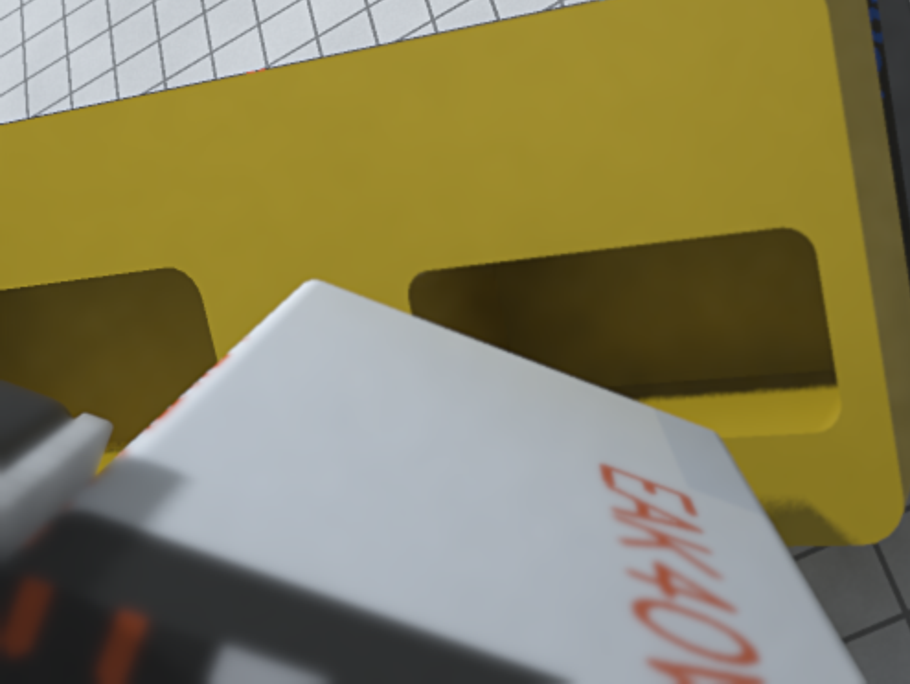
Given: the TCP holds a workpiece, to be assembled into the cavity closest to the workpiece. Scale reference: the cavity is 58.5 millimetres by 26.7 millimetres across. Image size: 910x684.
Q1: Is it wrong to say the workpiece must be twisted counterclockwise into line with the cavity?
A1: No

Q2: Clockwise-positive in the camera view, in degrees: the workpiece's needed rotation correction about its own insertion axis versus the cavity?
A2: -33°

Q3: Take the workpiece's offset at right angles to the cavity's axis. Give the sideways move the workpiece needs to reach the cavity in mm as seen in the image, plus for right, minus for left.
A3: +8.7 mm

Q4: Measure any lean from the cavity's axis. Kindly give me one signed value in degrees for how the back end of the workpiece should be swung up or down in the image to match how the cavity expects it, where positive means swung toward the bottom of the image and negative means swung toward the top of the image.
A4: +6°

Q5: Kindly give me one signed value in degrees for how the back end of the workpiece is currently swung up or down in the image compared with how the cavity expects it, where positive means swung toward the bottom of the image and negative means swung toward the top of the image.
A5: -6°

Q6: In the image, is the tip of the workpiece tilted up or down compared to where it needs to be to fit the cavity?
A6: down

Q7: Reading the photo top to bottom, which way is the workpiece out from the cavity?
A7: Toward the bottom

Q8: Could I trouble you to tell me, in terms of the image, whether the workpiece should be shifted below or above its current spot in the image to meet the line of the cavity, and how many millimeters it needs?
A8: Above, 7.2 mm

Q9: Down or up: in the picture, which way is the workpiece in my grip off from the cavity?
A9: down

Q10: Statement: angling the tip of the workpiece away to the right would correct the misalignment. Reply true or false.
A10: true

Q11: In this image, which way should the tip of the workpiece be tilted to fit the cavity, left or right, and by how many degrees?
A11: Right, 25 degrees
